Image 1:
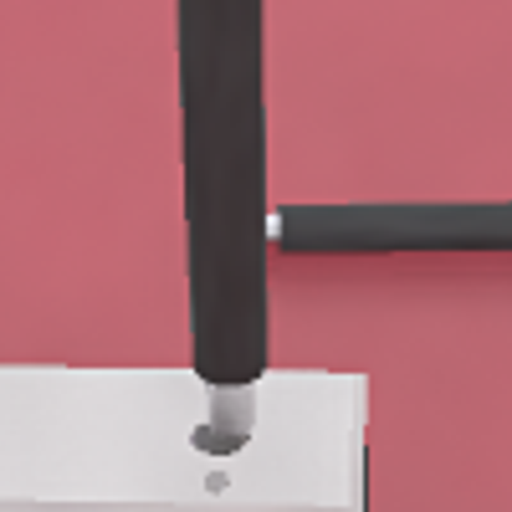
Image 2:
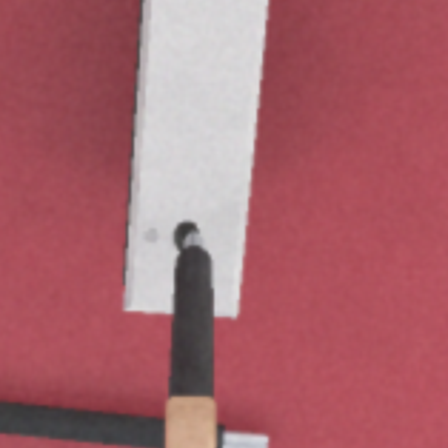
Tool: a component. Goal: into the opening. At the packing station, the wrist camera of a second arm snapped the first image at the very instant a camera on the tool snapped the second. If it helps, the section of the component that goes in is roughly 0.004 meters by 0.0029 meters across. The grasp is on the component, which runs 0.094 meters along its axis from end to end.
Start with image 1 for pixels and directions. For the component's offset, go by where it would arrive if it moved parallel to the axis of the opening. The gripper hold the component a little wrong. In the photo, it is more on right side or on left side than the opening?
Right side

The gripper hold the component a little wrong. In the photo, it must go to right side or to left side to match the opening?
Left side

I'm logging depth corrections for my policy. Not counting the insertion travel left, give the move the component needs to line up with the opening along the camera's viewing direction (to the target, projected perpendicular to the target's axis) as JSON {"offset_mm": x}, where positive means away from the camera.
{"offset_mm": -1.1}

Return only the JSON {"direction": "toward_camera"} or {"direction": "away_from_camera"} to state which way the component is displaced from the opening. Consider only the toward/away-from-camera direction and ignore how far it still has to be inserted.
{"direction": "away_from_camera"}
